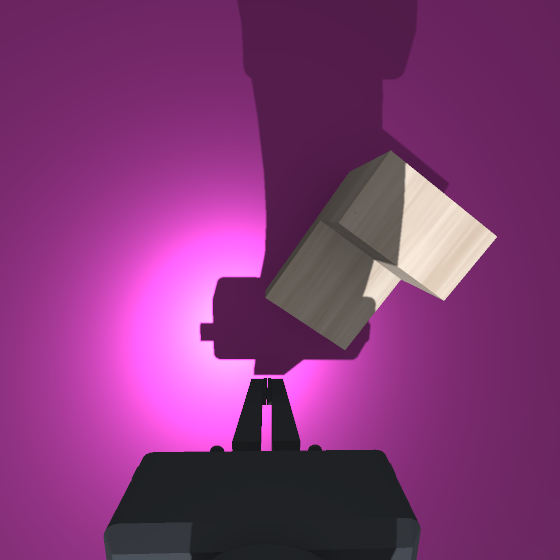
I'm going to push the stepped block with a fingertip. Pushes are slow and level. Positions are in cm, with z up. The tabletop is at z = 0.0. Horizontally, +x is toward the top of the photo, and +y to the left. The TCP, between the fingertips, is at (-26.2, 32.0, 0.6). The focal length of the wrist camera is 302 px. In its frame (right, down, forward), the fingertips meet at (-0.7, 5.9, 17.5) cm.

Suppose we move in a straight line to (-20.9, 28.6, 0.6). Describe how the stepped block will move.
It slides along with almost no turn.

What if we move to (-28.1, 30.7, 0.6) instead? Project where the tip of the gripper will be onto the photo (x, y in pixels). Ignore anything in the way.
(289, 409)
